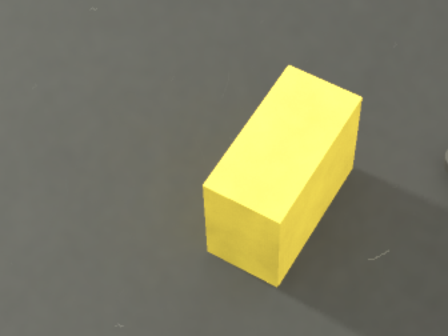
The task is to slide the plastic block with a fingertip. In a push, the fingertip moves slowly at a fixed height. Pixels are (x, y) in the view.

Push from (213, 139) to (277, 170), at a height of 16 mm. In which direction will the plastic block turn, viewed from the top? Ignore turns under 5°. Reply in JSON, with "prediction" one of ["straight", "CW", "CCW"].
{"prediction": "CW"}
